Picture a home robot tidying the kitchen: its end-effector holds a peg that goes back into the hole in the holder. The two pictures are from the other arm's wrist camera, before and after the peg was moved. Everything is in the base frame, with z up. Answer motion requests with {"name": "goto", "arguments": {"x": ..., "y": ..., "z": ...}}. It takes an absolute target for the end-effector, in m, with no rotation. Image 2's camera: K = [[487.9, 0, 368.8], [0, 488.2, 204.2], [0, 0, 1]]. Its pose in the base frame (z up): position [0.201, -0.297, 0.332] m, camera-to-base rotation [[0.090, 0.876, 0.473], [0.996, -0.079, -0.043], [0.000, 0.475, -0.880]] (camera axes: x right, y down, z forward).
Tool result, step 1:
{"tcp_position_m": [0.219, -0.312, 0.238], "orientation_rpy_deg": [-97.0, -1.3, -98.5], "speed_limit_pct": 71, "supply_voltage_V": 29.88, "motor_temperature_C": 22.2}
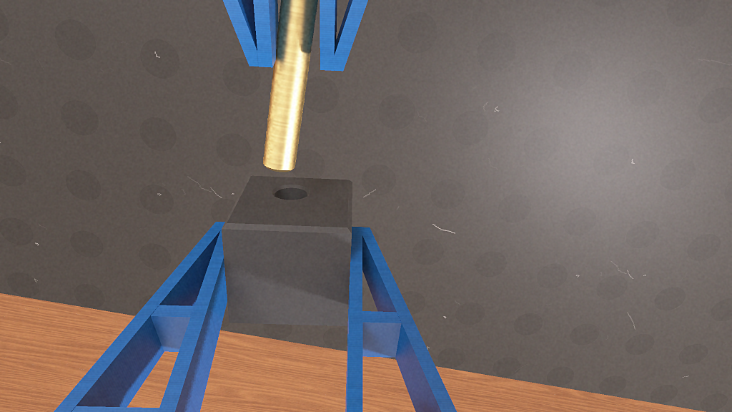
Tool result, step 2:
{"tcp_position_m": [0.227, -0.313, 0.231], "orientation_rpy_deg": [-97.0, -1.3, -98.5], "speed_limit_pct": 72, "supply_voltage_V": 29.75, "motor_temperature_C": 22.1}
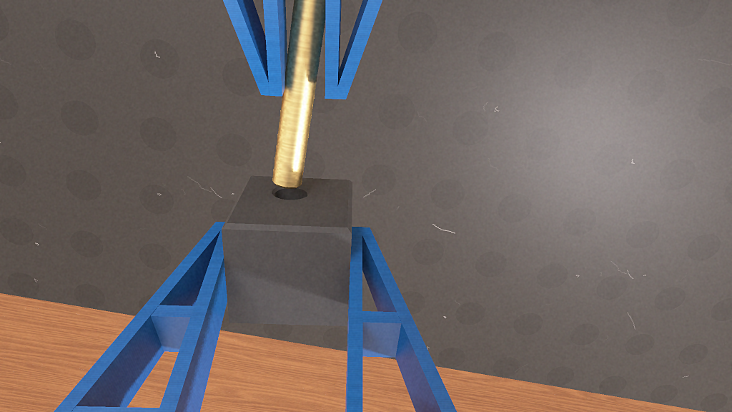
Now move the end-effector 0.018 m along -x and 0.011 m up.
{"name": "goto", "arguments": {"x": 0.209, "y": -0.313, "z": 0.242}}
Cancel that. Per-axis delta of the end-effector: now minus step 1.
[0.008, -0.001, -0.007]
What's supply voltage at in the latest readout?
29.75 V
